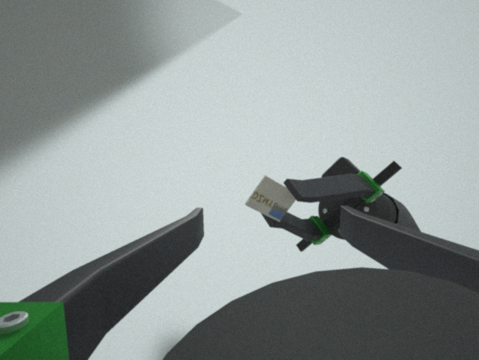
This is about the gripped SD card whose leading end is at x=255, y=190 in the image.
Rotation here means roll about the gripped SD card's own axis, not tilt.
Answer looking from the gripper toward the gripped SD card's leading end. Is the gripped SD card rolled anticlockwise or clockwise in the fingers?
clockwise
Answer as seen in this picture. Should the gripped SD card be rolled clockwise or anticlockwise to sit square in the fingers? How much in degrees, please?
14° clockwise
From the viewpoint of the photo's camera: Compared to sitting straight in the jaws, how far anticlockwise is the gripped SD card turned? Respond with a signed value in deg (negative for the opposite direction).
+14
